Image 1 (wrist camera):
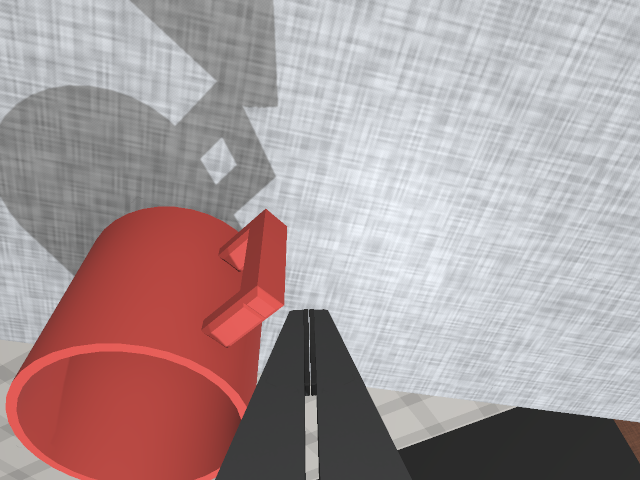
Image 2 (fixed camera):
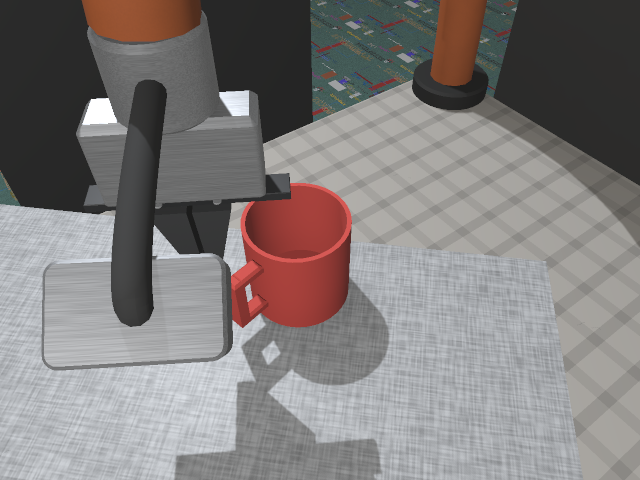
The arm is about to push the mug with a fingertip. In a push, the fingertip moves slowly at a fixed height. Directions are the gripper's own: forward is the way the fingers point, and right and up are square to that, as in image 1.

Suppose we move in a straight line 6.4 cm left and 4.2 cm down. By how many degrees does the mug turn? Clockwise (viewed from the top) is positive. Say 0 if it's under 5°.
0

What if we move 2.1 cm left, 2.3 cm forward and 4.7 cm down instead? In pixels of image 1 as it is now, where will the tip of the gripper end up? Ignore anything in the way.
(260, 361)
